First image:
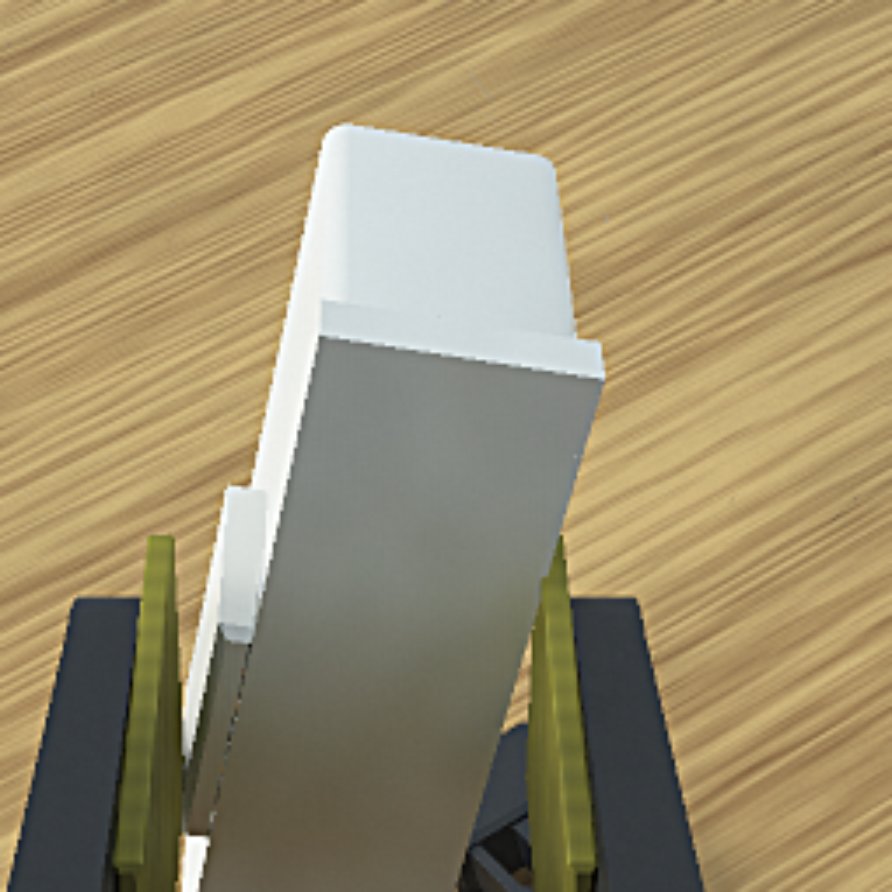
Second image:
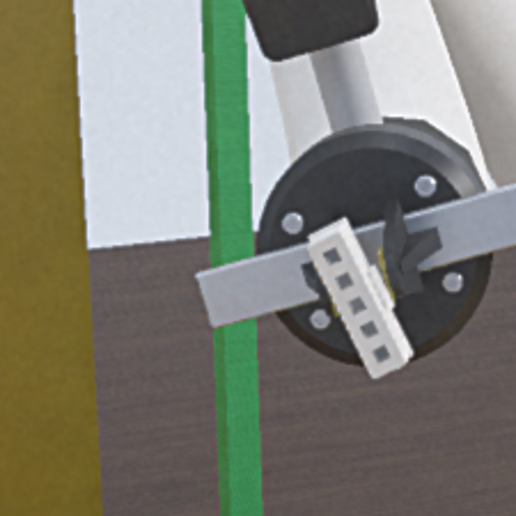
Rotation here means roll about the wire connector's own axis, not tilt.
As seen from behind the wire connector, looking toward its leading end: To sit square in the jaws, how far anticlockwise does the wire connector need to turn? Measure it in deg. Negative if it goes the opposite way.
11
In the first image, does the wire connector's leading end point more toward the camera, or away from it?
Away
